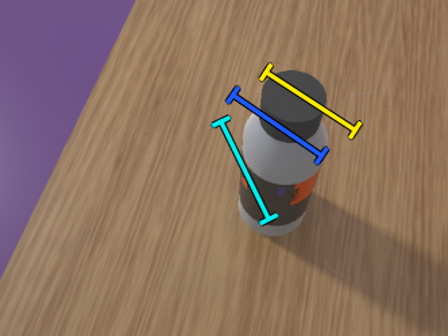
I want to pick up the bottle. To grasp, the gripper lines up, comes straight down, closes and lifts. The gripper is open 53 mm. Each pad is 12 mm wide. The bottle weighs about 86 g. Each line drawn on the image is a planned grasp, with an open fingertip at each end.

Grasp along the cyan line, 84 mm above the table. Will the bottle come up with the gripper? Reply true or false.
false
